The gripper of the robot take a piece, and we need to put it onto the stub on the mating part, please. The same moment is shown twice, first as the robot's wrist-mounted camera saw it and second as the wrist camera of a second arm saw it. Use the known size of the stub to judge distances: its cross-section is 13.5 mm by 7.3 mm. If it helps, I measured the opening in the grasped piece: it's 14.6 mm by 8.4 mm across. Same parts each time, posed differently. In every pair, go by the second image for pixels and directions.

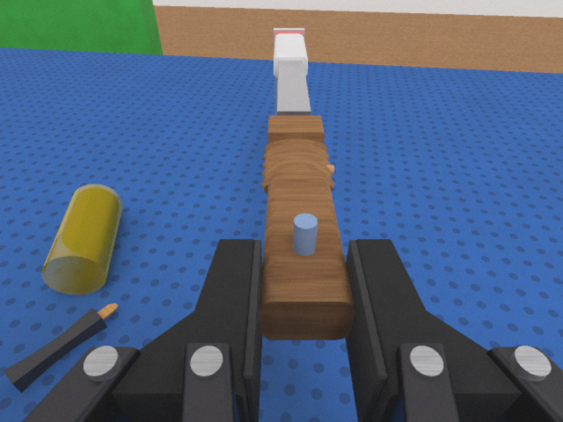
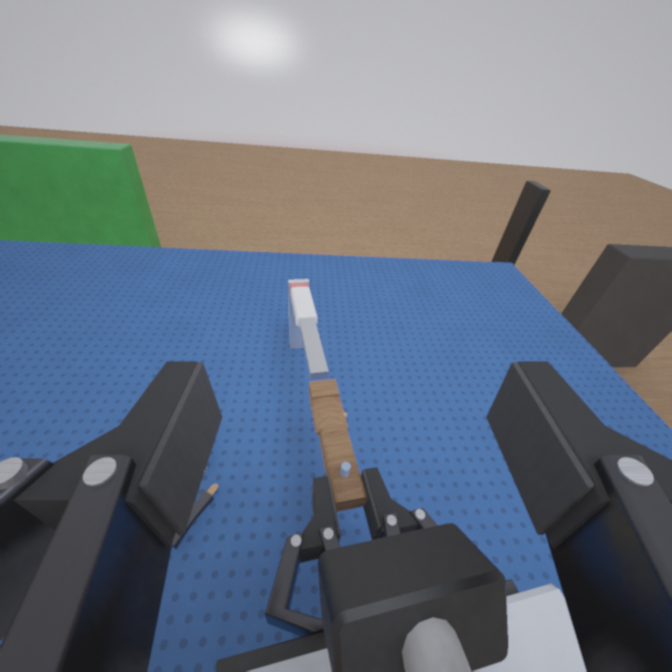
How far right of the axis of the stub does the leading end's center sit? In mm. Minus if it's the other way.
0.0
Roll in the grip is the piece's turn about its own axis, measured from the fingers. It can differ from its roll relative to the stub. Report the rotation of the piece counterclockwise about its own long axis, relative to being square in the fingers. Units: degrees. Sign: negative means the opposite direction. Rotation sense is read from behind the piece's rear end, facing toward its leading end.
0
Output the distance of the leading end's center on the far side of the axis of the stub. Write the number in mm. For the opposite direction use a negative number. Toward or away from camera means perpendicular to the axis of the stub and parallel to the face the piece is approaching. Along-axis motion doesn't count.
0.0
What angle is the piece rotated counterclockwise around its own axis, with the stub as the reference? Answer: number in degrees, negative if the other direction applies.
0
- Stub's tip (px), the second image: [319, 375]
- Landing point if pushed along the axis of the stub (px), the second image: [319, 375]
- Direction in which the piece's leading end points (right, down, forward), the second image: [-0.21, -0.65, 0.73]

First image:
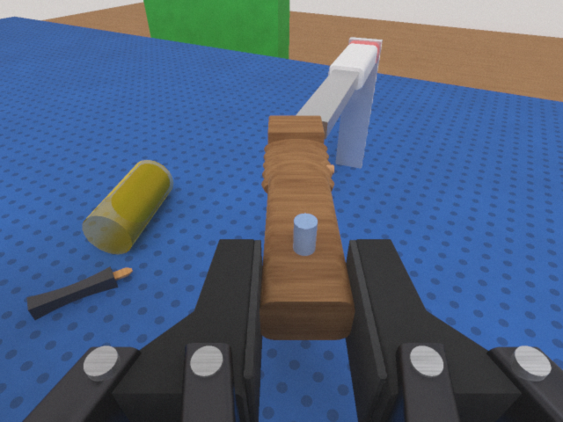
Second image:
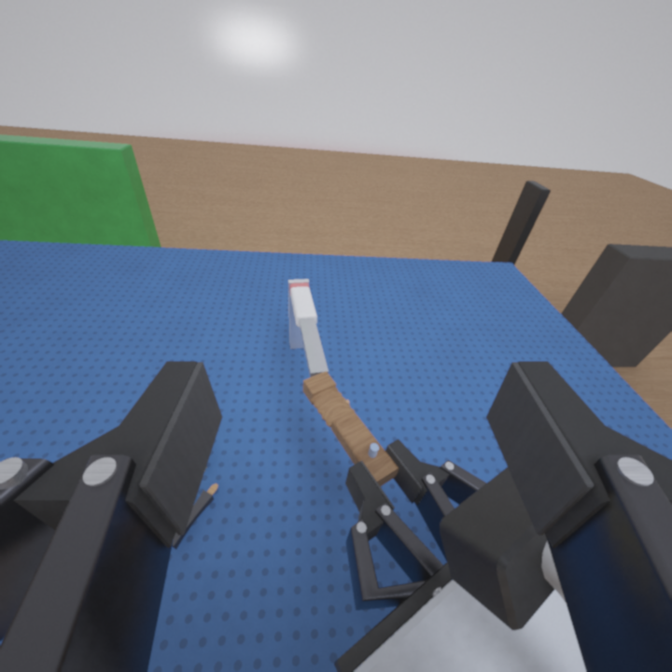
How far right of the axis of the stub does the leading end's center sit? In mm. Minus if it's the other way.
-4.4
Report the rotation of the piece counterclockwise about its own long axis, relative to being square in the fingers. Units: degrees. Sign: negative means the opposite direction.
0
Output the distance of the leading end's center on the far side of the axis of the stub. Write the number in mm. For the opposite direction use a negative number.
-1.2
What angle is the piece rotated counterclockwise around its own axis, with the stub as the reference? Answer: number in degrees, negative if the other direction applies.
0
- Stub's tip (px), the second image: [319, 375]
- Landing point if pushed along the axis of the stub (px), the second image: [313, 375]
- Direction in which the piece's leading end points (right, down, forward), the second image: [-0.53, -0.60, 0.60]

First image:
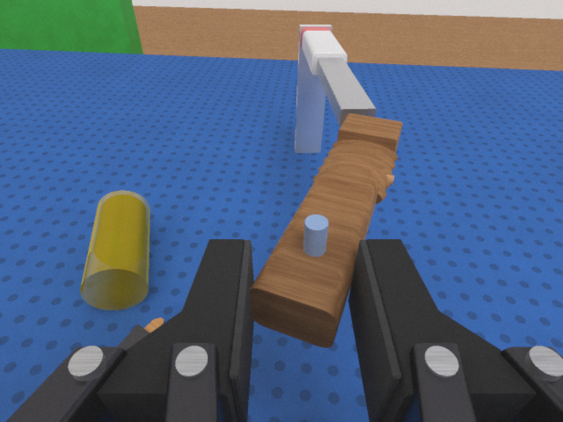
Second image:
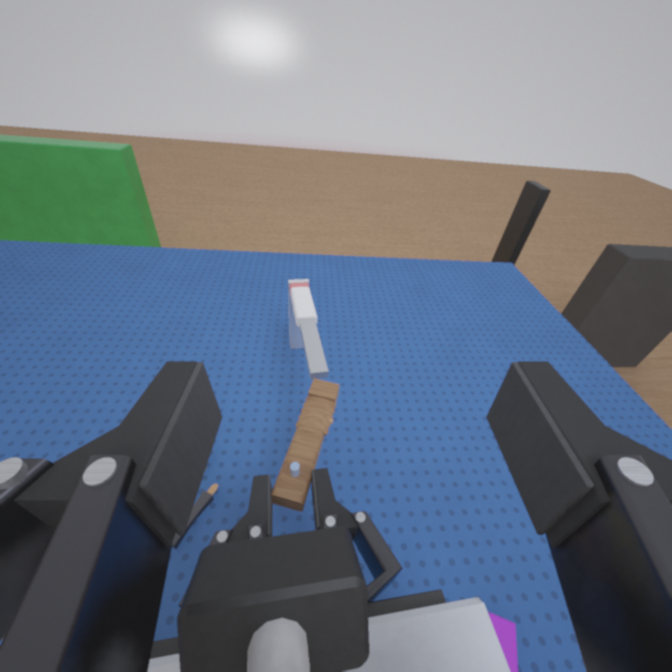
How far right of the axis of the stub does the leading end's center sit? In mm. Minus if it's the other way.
+2.9
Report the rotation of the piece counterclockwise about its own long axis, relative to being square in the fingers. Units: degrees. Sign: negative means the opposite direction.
0
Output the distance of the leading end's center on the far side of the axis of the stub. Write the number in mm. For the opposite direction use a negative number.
+2.2
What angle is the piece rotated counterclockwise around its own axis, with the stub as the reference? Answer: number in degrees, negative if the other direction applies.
+1
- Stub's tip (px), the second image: [319, 375]
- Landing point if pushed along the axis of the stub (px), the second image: [323, 376]
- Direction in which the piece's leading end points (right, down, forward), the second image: [0.24, -0.65, 0.73]

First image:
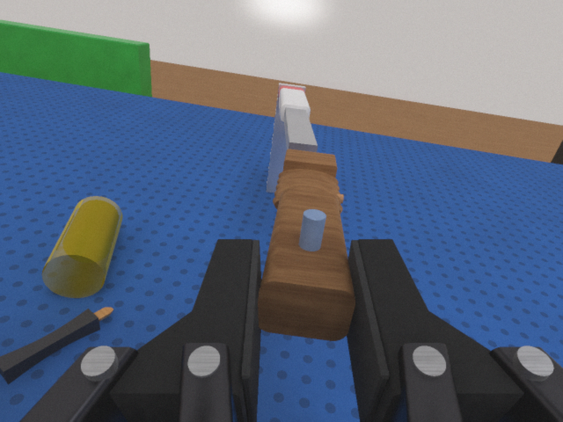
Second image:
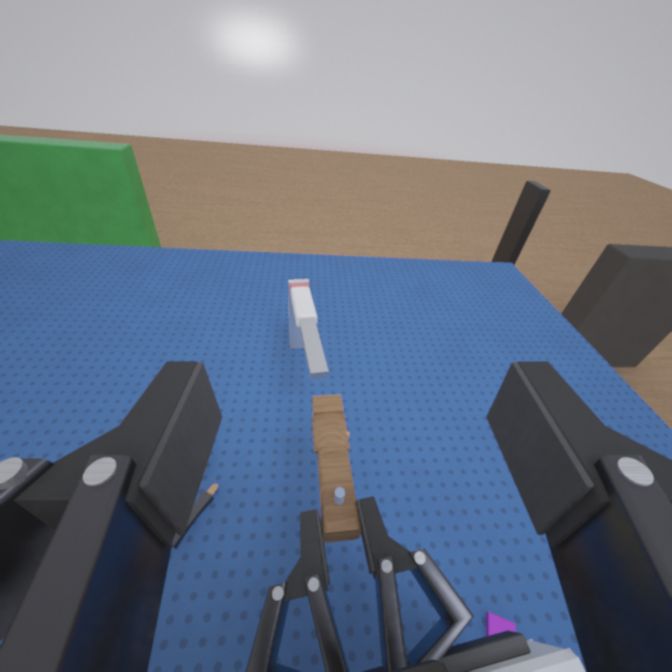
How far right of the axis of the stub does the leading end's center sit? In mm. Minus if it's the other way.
+0.8
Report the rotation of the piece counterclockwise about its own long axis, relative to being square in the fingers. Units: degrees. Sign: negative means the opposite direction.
-6
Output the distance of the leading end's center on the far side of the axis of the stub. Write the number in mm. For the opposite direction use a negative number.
-3.1
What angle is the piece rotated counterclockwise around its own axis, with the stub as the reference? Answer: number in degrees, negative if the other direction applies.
+1
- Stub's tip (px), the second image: [319, 375]
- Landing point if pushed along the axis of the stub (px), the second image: [319, 372]
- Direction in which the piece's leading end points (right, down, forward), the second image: [-0.11, -0.63, 0.77]
